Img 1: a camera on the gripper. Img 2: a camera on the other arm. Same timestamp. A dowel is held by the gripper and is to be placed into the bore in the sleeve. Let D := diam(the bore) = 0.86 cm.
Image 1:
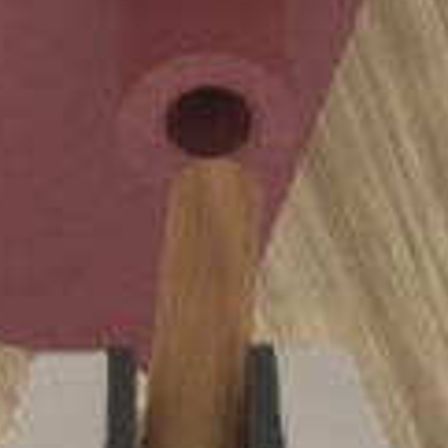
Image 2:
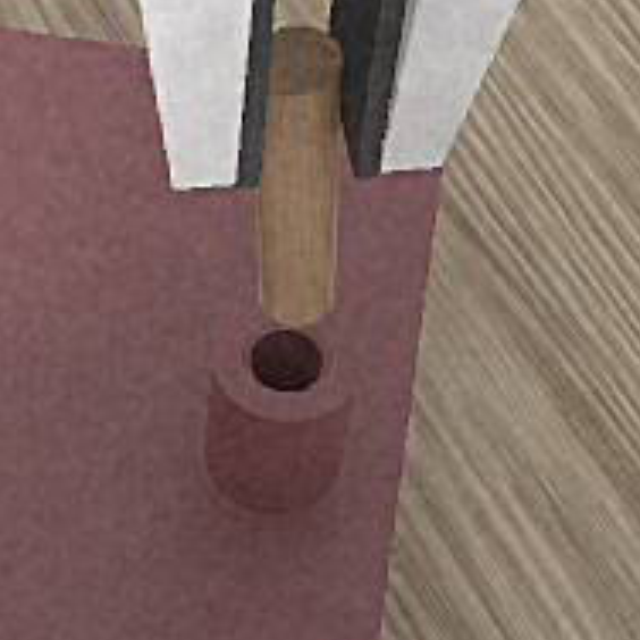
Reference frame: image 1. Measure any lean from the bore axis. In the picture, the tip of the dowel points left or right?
right

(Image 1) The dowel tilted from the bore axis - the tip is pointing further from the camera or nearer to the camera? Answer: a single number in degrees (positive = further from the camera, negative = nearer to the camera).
0
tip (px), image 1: (216, 195)
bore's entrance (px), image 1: (208, 128)
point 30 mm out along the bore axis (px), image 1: (220, 330)
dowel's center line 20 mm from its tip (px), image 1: (203, 337)
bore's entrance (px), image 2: (287, 356)
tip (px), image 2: (297, 294)
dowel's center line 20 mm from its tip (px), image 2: (296, 181)
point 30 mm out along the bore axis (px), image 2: (310, 195)
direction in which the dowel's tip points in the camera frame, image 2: [0.11, 0.47, 0.88]
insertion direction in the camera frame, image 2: [0.02, 0.48, 0.88]
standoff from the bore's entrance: 11.7 mm
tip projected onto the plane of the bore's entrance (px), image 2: (288, 351)
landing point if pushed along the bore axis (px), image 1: (212, 123)
